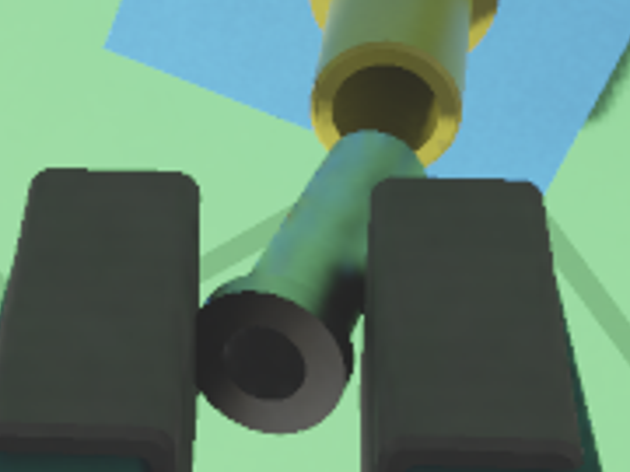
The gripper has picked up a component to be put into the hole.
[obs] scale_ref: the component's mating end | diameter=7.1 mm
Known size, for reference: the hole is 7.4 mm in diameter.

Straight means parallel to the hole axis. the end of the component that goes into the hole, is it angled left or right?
right

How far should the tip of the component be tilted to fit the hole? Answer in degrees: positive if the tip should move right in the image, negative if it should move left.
-12°

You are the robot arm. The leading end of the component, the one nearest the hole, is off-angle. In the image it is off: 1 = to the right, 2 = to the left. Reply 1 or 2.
1
